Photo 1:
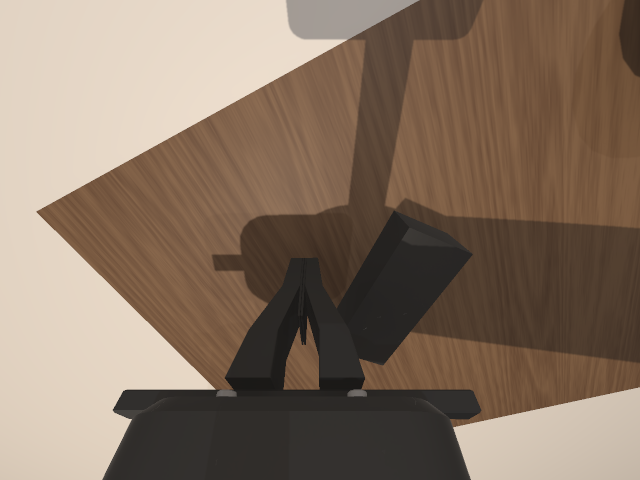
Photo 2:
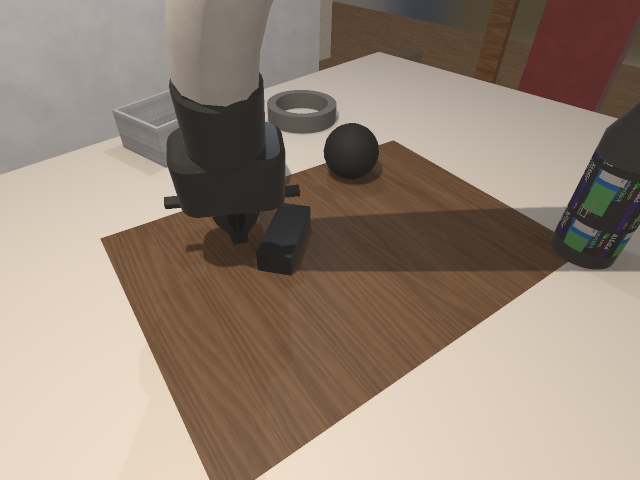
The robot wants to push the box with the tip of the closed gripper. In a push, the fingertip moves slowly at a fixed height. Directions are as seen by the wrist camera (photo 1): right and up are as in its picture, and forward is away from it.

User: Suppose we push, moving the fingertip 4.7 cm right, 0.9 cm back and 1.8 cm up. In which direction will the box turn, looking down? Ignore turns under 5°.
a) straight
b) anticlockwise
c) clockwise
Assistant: c

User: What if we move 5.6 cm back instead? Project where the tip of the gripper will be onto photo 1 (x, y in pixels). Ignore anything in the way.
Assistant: (292, 307)
